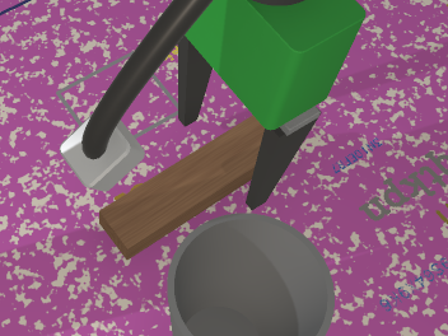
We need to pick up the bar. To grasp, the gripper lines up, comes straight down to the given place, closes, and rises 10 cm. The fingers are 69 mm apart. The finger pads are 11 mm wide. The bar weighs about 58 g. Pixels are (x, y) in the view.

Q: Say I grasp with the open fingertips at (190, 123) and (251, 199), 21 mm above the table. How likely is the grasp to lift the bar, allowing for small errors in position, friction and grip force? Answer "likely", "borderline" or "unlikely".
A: borderline
